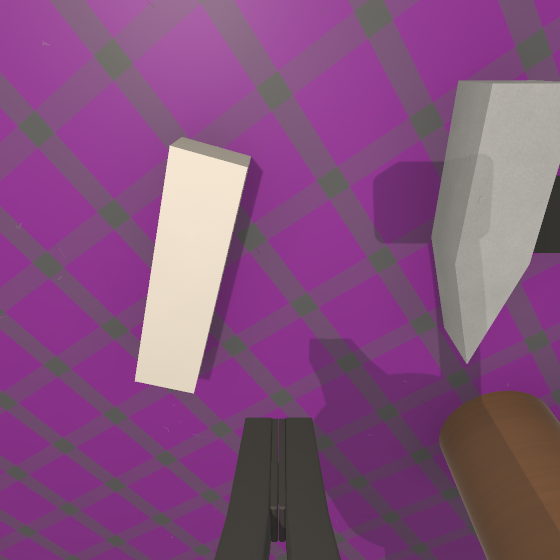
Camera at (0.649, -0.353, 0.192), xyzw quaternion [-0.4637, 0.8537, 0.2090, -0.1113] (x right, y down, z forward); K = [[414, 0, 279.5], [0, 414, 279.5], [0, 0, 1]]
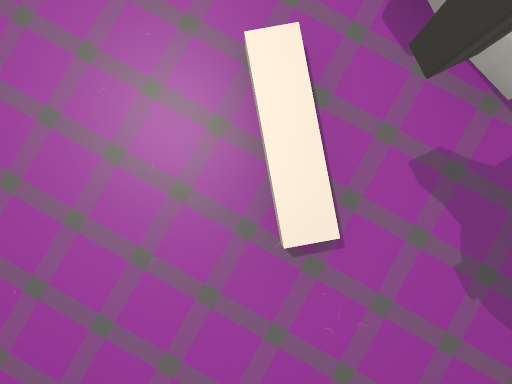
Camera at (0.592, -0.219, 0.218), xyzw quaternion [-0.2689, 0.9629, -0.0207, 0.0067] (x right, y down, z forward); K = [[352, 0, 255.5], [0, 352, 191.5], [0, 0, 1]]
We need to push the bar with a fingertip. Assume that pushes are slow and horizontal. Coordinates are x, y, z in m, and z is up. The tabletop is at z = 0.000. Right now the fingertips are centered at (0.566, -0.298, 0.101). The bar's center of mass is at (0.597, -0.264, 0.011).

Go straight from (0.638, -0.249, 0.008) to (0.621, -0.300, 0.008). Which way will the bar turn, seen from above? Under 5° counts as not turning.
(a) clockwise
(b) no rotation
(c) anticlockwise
a
